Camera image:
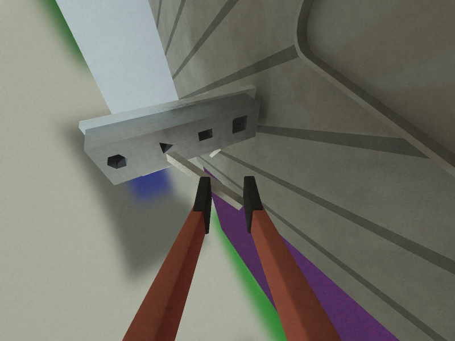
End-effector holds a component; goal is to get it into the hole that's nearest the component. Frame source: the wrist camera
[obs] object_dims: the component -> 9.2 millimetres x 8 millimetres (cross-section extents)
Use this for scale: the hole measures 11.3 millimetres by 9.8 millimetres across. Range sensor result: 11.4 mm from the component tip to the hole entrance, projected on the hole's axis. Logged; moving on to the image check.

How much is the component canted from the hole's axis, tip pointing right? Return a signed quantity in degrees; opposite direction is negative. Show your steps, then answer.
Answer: Tip at [169, 155]
50 mm back along its center line: [224, 193]
If it were straight, that would be at [193, 207]
The difference has a component of 37.1 px right
At about 1.58 px/mm, that's 37.1 / 1.58 = 23.5 mm
Its rear end leans asin(23.5 / 50) = 28° that way, so its tip points left
Answer: -28
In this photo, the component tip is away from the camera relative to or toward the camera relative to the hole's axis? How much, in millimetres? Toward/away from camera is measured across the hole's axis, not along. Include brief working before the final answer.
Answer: Tip at [169, 155], hole at [165, 147]
Gap along the axis ≈ 11.4 mm
Pushed straight in, it lands at [165, 146]
Its miss has a component of 0.4 px toward the camera
Scale that way ≈ 1.06 px/mm
Offset = 0.4 / 1.06 = 0.4 mm
Answer: toward, 0.4 mm
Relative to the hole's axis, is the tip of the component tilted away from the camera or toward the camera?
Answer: toward
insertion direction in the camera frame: [-0.48, -0.66, 0.58]
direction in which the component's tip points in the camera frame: [-0.83, -0.55, 0.13]
